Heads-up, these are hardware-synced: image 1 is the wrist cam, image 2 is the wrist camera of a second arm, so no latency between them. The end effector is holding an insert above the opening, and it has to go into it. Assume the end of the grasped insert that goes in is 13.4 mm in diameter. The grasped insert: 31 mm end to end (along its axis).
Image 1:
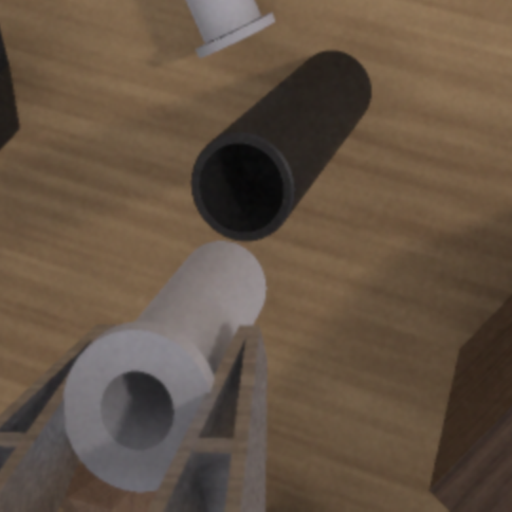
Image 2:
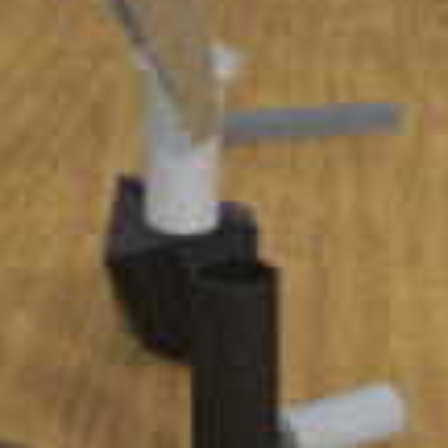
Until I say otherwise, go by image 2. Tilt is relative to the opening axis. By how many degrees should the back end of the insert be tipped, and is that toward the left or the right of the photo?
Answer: 3°, toward the left.

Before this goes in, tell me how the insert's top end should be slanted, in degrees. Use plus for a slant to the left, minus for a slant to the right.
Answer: +3°

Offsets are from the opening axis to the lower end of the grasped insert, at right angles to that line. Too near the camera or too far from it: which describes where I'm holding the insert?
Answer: Too near the camera.

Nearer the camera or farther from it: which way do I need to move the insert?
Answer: Farther from it.

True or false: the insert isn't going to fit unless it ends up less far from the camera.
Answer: False

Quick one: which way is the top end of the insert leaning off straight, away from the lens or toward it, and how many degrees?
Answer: Toward the lens, 4°

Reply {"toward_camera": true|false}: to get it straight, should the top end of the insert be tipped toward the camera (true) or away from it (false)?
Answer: {"toward_camera": false}

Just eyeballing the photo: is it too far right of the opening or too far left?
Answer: It's too far left.

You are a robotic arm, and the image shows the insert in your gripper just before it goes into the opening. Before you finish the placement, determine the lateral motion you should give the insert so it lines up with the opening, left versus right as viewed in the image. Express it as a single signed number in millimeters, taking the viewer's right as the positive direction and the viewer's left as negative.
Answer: +10.0 mm

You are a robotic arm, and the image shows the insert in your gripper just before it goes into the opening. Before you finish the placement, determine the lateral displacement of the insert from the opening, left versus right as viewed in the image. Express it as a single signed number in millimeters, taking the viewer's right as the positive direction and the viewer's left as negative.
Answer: -10.0 mm
